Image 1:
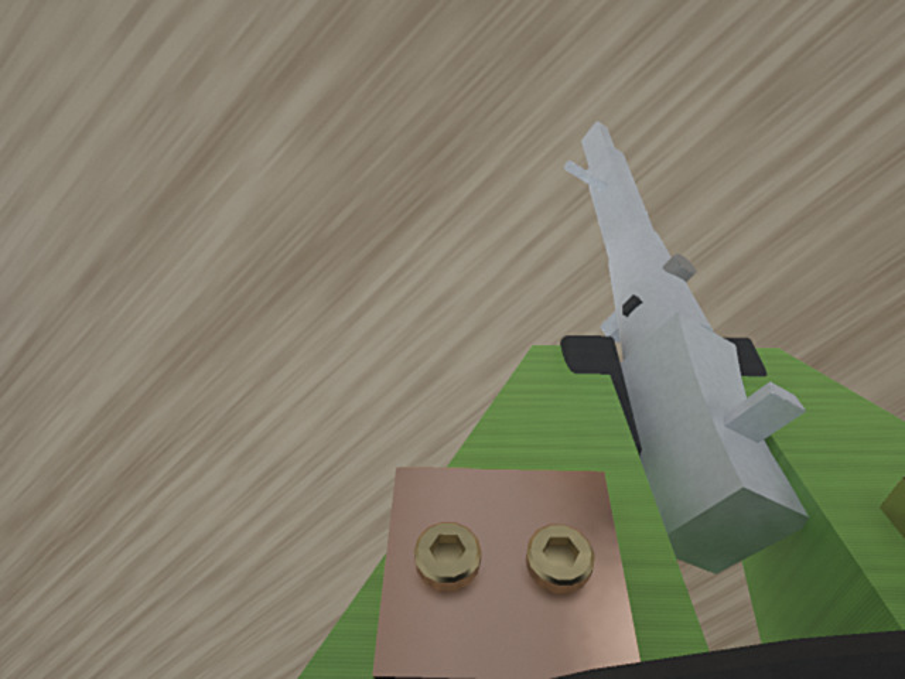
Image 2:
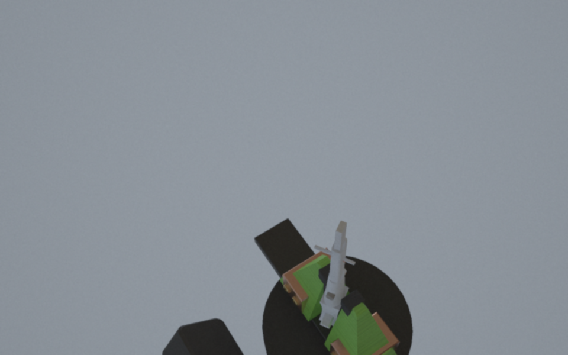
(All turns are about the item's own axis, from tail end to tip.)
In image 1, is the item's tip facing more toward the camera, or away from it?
Away
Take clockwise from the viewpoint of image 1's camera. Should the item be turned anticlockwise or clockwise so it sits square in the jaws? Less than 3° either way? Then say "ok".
Anticlockwise
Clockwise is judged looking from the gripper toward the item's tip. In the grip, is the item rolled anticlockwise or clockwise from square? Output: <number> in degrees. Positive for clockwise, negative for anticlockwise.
32
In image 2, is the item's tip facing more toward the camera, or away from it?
Toward
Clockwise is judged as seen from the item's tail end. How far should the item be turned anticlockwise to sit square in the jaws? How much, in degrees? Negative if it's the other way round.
32
